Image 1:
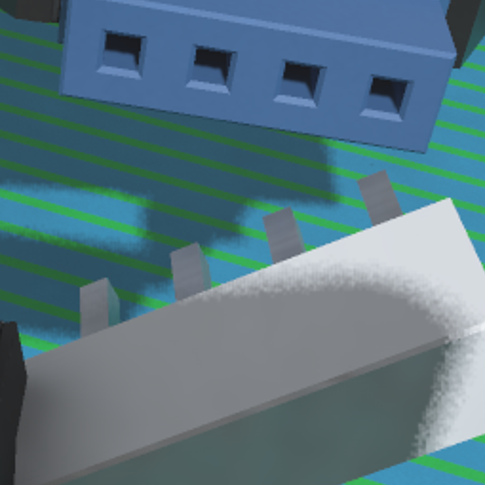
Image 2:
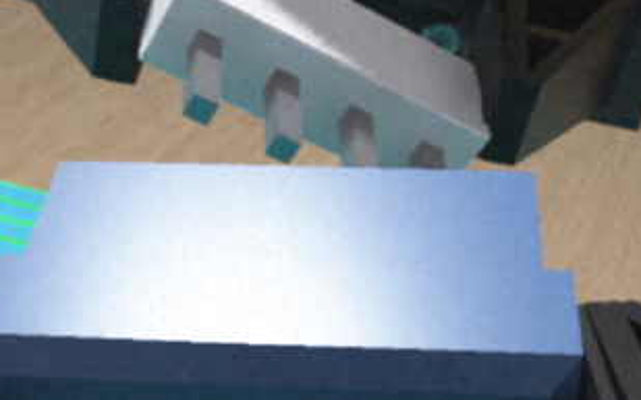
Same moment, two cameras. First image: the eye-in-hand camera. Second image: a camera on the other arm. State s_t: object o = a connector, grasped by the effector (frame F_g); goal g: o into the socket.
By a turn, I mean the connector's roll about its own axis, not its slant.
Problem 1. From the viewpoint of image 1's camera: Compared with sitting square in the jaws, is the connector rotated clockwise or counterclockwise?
Counterclockwise
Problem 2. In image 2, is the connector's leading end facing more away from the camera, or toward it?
Toward
